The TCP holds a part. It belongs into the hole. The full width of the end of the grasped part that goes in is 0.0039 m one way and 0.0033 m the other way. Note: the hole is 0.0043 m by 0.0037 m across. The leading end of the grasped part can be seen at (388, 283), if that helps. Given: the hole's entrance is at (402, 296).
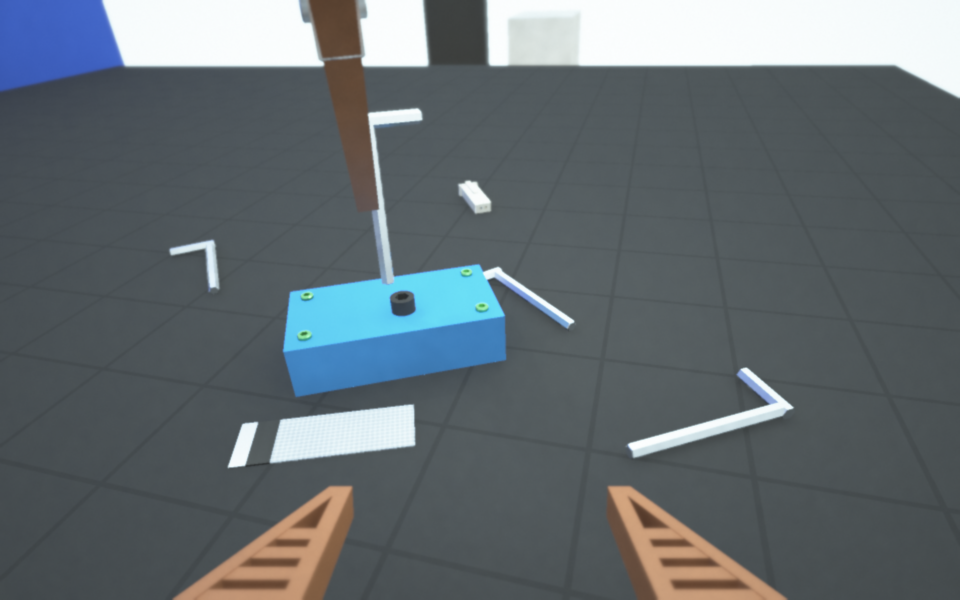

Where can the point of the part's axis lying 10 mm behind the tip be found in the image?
(383, 249)
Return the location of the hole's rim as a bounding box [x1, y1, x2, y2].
[395, 293, 408, 300]
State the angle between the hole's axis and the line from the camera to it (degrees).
60 degrees
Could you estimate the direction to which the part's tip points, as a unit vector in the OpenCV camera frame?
[0.07, 0.94, 0.34]
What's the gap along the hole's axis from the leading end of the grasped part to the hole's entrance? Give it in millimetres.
5.2 mm
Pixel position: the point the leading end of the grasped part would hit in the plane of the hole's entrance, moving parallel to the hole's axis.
(390, 298)
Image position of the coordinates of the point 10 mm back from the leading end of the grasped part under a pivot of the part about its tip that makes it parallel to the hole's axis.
(383, 252)
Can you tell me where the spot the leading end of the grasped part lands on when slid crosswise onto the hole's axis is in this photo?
(399, 281)
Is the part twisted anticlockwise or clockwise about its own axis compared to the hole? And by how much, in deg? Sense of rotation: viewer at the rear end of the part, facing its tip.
Unclear from this view: somewhere between 18 degrees anticlockwise and 53 degrees anticlockwise. A closer look or another angle would help.
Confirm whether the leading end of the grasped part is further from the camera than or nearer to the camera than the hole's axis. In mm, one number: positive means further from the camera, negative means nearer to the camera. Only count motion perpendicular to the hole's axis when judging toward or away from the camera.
-0.2
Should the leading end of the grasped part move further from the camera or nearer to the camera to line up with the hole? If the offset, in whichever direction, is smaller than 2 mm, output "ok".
ok
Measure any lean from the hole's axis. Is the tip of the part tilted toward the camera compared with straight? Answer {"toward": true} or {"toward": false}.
{"toward": true}
